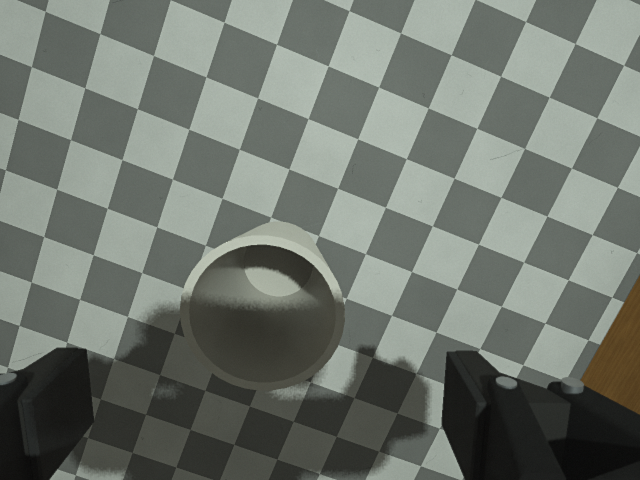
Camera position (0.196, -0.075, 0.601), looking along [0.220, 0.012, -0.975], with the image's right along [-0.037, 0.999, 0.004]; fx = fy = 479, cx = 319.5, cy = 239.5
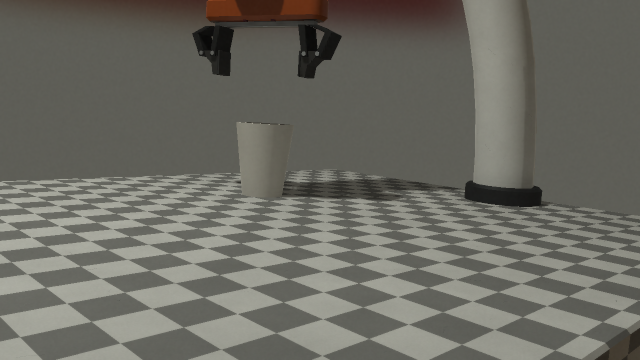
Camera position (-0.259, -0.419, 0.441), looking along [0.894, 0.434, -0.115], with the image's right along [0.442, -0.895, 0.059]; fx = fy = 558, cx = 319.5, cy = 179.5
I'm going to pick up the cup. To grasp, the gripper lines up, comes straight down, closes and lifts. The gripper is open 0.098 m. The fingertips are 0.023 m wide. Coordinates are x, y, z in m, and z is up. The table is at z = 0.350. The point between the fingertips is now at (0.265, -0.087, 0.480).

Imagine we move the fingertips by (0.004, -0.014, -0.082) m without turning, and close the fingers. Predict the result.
It's held firmly, and lifts cleanly.
